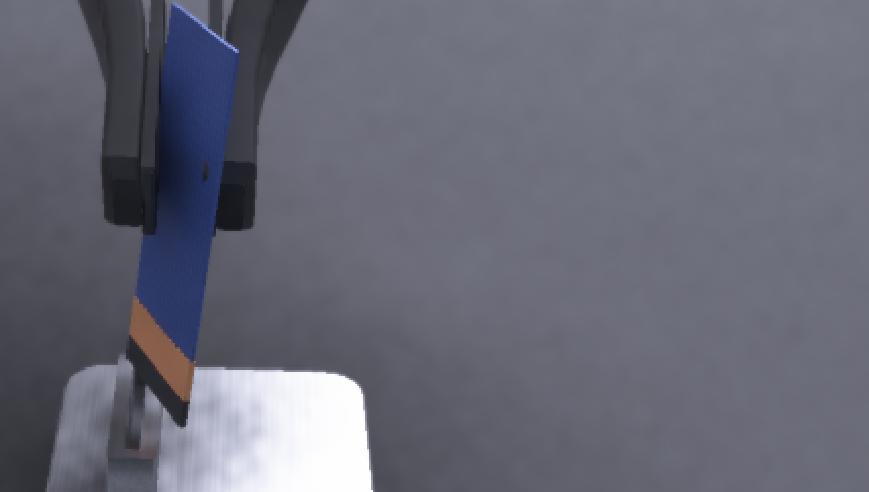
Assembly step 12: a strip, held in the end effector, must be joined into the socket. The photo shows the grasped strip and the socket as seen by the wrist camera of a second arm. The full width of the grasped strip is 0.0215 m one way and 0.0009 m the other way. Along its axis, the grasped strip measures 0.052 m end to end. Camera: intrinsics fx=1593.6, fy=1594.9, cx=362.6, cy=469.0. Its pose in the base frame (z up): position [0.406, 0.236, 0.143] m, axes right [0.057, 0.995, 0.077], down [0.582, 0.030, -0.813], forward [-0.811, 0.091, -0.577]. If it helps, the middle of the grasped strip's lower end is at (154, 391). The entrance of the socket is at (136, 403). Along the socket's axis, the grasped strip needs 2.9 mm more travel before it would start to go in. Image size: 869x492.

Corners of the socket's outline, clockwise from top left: (134, 362), (147, 363), (139, 448), (125, 448)
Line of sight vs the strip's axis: 63.6 degrees
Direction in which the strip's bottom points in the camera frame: [-0.18, 0.86, 0.47]
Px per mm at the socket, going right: 7.0
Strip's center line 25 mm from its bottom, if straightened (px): (155, 234)
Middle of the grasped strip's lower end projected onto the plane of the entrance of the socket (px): (154, 408)

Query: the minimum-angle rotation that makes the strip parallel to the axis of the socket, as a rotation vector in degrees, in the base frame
[6, 6, 0]

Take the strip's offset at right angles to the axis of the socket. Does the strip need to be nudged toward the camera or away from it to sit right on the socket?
Away from it

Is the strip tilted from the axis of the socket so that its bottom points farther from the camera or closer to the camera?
Closer

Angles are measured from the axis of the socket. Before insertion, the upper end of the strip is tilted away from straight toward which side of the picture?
Right

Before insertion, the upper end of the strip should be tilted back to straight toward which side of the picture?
Left

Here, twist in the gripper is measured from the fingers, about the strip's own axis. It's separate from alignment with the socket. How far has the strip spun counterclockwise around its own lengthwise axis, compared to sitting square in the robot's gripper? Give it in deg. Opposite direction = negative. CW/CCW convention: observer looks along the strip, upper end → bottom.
23.7

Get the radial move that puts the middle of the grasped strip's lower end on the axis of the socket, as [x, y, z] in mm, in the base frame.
[-0.9, -2.6, 0.0]

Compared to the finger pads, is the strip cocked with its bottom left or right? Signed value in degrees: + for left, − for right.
6.5

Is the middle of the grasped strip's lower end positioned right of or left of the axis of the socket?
Right

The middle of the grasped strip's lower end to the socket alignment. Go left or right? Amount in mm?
2.6 mm left

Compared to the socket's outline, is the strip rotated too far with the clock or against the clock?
against

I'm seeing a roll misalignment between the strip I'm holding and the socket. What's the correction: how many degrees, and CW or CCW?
23.3° CW
